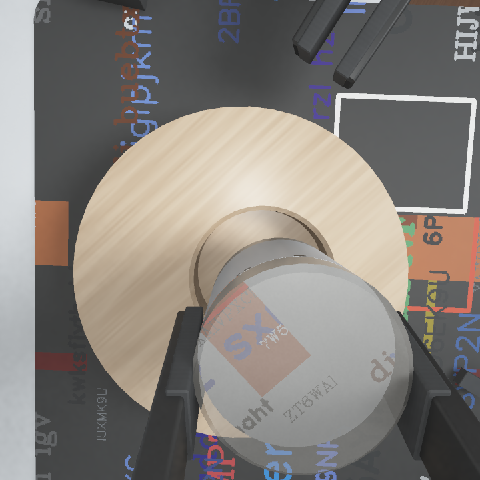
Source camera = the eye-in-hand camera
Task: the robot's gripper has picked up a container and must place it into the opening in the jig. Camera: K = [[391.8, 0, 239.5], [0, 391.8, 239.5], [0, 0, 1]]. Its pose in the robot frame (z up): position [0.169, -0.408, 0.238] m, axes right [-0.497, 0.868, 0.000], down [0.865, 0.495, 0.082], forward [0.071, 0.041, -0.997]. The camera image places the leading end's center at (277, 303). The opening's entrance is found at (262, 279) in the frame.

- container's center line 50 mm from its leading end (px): (292, 343)
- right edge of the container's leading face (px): (340, 303)
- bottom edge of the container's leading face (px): (277, 363)
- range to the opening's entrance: 18.4 cm
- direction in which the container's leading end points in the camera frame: [0.00, -0.11, 0.99]

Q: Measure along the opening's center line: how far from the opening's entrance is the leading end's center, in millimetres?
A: Can't tell exactly from nearly end-on: roughly 0 to 9 mm. A look from the side would help.
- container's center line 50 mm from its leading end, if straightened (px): (292, 339)
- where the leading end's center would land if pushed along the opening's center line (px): (277, 301)

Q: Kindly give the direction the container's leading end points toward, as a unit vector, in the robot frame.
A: [-0.02, -0.01, -1.00]

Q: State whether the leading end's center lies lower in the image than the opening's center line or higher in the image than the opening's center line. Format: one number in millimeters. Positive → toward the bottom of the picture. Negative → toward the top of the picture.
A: +10.4

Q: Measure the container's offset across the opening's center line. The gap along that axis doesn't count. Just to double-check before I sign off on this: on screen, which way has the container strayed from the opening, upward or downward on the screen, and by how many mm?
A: Downward, 10.4 mm

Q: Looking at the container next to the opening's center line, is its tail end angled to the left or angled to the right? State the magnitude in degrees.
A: 0.0°

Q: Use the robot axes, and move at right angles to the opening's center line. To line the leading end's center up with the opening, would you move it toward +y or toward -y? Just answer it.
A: -y

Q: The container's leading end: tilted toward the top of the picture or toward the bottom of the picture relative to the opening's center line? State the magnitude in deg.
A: up, 1.4°

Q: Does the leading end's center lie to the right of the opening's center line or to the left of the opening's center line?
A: right

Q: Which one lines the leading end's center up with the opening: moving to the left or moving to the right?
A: left
